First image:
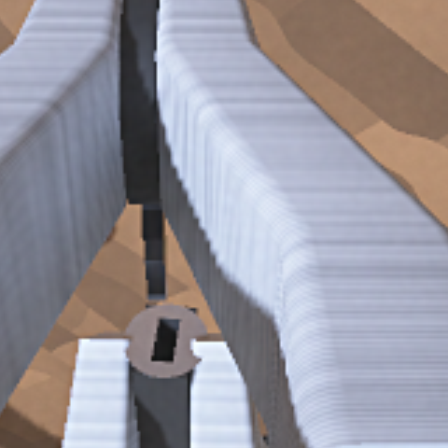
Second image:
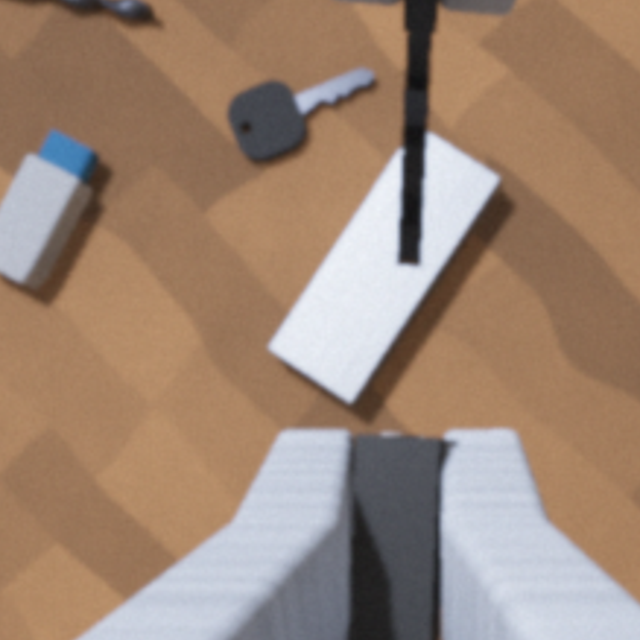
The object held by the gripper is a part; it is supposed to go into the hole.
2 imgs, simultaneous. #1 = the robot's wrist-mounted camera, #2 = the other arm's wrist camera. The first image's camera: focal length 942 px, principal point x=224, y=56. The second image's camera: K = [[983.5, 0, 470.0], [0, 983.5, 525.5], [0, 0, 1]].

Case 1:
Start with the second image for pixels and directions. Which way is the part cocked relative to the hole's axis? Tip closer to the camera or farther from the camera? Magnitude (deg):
0 degrees

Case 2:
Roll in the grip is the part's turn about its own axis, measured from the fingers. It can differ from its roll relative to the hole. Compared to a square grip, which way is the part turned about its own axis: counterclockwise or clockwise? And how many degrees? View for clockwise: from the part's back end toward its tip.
0 degrees

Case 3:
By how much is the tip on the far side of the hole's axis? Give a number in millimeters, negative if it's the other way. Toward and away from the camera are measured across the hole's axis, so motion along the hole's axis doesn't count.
-4.5

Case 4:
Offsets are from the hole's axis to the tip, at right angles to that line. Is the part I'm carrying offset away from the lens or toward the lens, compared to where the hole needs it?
It's offset toward the lens.
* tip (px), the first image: x=157, y=294
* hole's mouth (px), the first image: x=165, y=339
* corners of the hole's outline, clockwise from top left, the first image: x=159, y=317, x=180, y=319, x=173, y=362, x=151, y=360
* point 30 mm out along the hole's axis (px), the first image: x=159, y=204
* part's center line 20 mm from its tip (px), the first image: x=152, y=193
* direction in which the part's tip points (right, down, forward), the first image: [-0.01, 0.77, 0.63]
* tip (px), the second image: x=409, y=263
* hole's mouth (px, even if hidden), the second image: x=405, y=443
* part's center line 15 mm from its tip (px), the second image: x=416, y=113
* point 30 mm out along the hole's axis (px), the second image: x=418, y=153
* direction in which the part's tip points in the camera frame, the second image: [-0.04, 1.00, -0.04]
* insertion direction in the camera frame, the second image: [-0.04, 1.00, -0.04]
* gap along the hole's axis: 17.1 mm
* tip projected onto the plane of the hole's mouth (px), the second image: x=400, y=437
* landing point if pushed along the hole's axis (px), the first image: x=161, y=366
